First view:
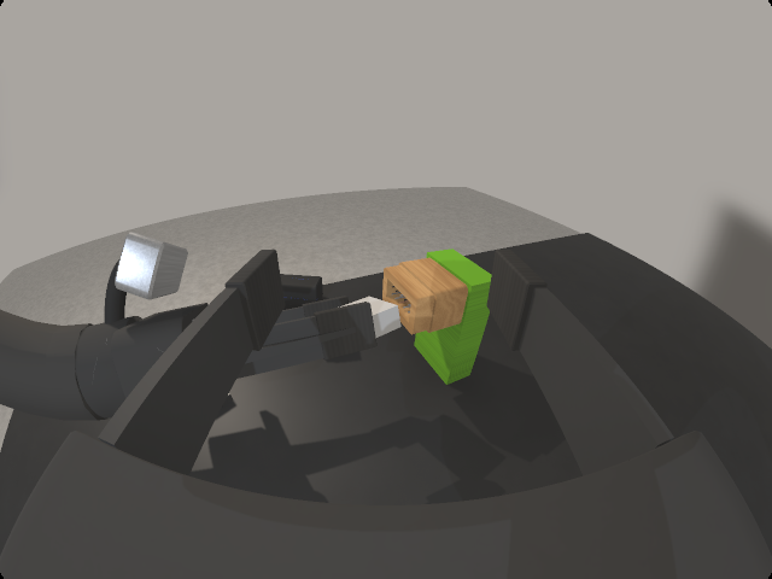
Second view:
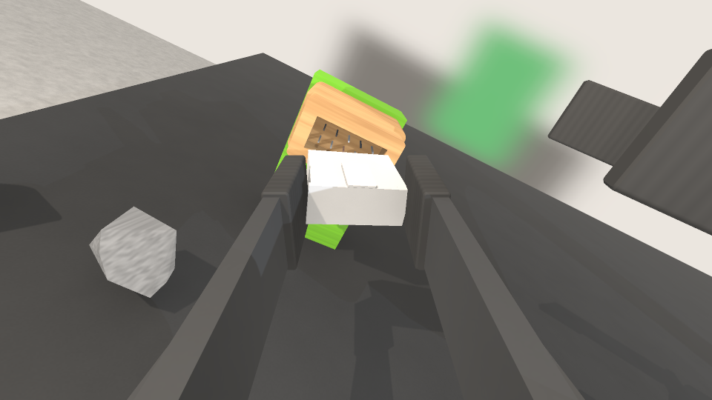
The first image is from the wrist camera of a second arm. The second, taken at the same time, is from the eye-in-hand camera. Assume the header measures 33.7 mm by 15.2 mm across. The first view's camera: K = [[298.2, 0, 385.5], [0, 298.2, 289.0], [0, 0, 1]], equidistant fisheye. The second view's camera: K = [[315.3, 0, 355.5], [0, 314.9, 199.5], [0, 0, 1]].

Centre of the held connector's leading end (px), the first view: [384, 310]
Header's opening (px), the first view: [397, 299]
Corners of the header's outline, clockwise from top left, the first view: [387, 278], [411, 303], [408, 322], [386, 296]
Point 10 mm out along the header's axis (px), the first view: [384, 302]
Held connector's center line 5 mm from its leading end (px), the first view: [378, 313]
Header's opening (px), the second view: [345, 148]
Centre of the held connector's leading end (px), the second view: [346, 168]
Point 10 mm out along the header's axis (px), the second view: [345, 155]
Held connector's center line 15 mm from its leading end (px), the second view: [352, 185]
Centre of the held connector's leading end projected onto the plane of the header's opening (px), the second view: [347, 159]
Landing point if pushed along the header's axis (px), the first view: [399, 307]

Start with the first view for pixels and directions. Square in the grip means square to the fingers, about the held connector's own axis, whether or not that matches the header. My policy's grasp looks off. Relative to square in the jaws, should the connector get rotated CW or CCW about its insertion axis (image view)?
CCW

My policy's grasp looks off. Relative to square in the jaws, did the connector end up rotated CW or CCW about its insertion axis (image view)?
CW

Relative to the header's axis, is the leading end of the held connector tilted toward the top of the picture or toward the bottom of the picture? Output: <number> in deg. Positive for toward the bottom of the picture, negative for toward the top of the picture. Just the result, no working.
-8

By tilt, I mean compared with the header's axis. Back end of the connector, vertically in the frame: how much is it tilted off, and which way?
8°, down

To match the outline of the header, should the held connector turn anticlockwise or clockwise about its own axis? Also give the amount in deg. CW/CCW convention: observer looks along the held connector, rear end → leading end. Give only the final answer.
18 degrees clockwise

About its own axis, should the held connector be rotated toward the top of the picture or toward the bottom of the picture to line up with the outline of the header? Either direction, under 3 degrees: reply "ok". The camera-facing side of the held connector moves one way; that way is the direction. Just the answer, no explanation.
Down

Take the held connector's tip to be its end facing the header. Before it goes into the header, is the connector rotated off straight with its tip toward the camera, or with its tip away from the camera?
It's rotated with its tip away from the camera.

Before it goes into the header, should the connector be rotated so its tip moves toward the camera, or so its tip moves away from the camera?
It should be rotated so its tip moves toward the camera.

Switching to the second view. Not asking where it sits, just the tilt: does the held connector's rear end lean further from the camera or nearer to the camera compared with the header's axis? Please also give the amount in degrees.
5 degrees further
